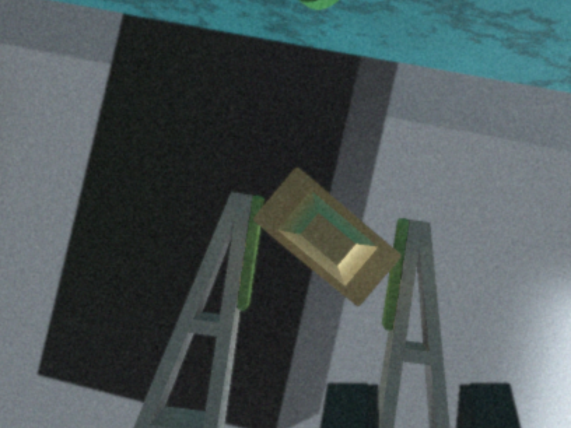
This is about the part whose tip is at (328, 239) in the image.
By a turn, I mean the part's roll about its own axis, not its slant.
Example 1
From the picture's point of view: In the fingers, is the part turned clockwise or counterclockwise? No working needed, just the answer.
Clockwise
